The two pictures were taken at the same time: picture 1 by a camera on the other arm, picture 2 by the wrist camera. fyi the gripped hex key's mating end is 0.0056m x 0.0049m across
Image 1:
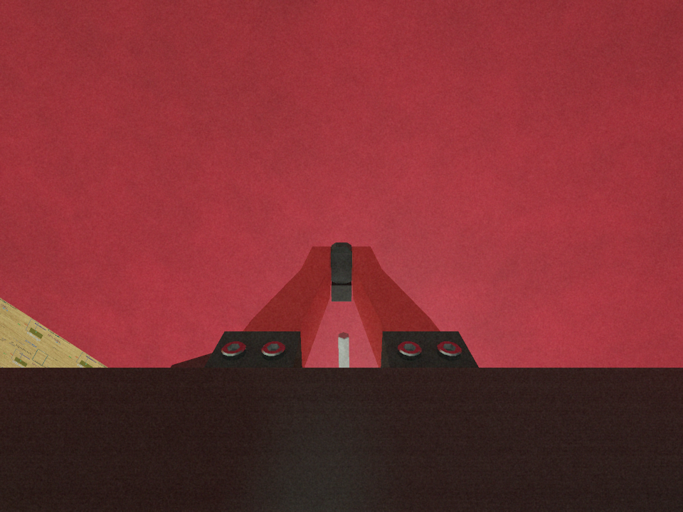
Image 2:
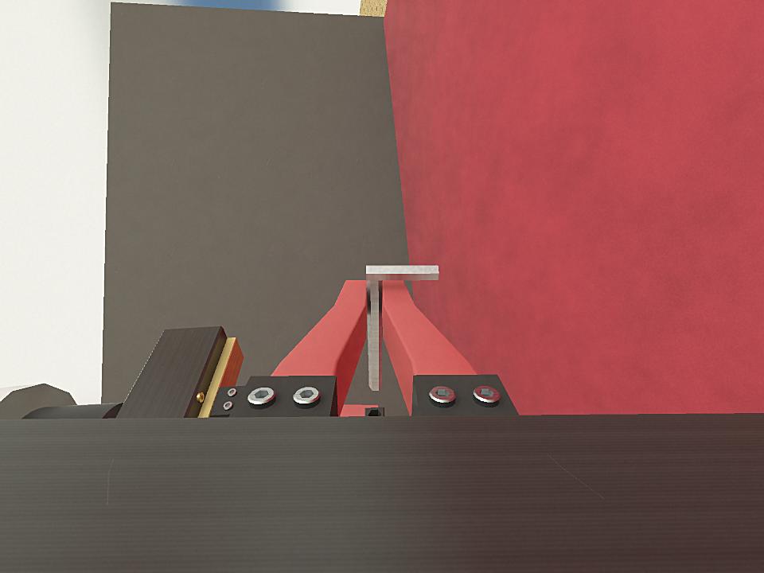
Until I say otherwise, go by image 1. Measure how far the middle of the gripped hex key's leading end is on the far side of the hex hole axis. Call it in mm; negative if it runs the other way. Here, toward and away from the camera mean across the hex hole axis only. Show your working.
Image 1: tip at (343, 335), hex hole at (341, 296)
Image 2: tip at (375, 386), hex hole at (374, 414)
Let g be the gap along the axis, d the offset away from image 1's camera, and s the offset to the right in image 1
s ≈ 0.9 mm
In image 1 it looks 17.5 mm out along the axis: 0.88 g - 0.48 d = 17.5
In image 2 it looks 1.0 mm across the axis (right is positive): 1.0 d + 0.02 s = 1.0
Solving: g = 20.4 mm, d = 1.0 mm
Answer: 1.0
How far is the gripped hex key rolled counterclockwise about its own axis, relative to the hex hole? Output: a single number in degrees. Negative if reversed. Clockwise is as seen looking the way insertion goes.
-1
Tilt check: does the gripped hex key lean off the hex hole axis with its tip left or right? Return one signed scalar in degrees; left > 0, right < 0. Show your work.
Tip at (343, 335)
10 mm back along its center line: (343, 353)
If it were straight, that would be at (343, 353)
The difference has a component of 0.3 px right
At about 2.14 px/mm, that's 0.3 / 2.14 = 0.1 mm
Its back end leans asin(0.1 / 10) = 1° that way, so its tip points left
Answer: 1
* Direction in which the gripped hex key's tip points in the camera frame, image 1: [-0.02, -0.92, -0.39]
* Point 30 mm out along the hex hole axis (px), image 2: (372, 374)
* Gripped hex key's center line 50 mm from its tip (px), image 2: (374, 299)
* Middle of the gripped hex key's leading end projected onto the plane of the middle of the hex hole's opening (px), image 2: (376, 413)
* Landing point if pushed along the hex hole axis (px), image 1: (343, 295)
